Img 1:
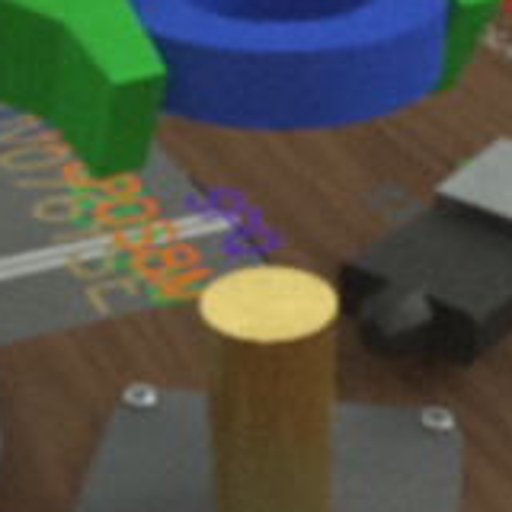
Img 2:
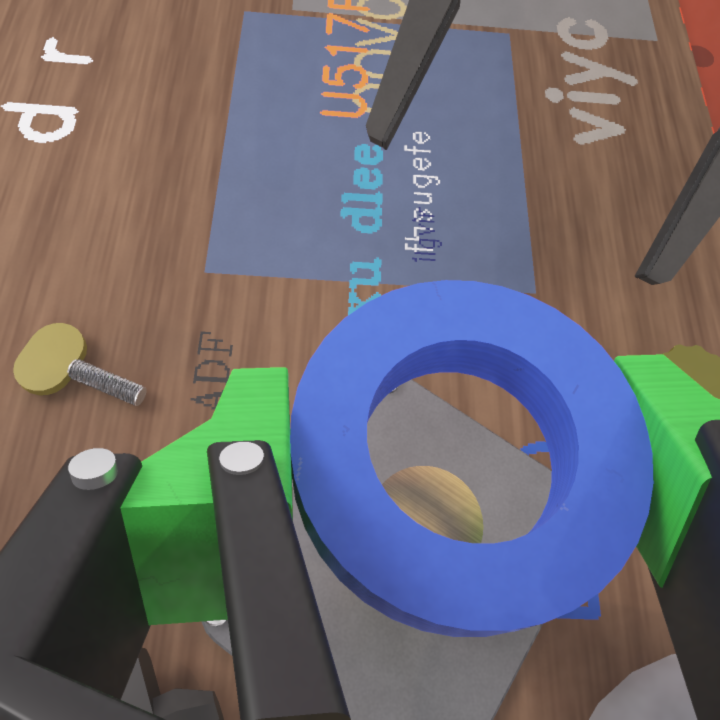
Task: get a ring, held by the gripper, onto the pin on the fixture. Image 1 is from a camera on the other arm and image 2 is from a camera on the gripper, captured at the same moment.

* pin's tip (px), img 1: (268, 302)
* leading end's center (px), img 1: (278, 61)
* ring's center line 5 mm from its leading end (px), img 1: (278, 25)
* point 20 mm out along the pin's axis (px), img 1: (266, 188)
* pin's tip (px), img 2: (426, 521)
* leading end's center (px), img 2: (456, 459)
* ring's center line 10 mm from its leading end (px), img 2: (473, 435)
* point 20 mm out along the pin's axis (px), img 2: (446, 494)
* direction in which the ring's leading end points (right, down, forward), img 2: [-0.08, 0.44, 0.89]
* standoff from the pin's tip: 38.9 mm
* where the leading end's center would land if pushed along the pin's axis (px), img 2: (415, 521)
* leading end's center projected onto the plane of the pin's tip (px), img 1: (280, 299)
